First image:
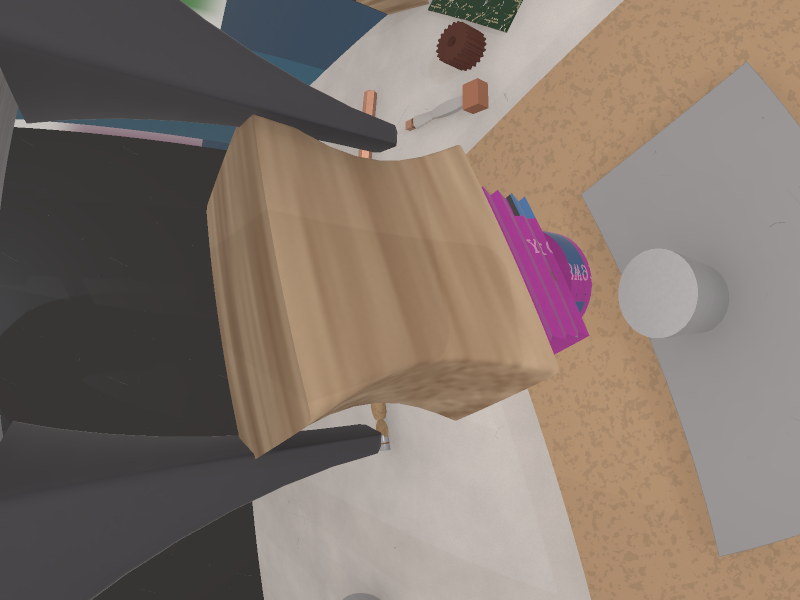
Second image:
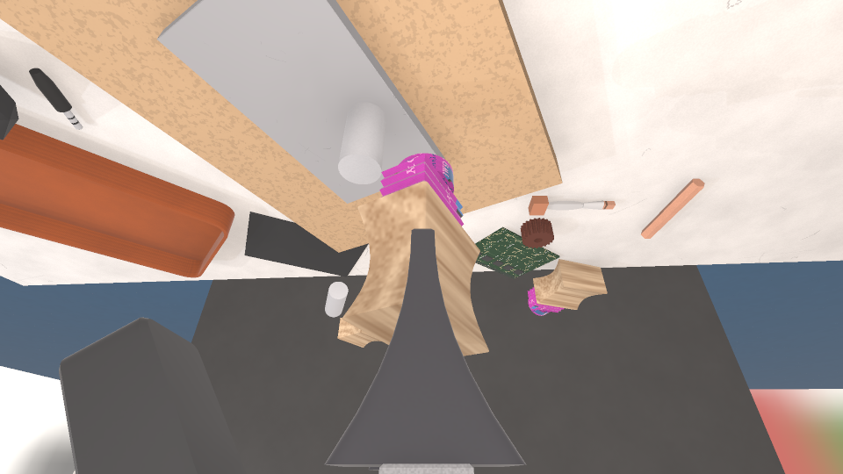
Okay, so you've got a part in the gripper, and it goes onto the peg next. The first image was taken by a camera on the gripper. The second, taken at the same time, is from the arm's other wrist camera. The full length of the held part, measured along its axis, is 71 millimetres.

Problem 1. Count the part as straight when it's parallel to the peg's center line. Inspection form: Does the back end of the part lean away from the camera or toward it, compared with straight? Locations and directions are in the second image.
The back end leans 2° toward the camera.
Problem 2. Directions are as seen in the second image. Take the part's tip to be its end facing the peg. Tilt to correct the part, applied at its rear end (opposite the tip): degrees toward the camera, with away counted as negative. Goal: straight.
-2°
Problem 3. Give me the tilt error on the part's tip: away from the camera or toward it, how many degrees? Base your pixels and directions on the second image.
Away from the camera, 2°
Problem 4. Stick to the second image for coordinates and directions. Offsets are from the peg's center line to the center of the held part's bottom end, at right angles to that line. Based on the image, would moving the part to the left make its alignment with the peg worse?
No
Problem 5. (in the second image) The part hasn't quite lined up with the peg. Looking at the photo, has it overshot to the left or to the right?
It has overshot to the right.
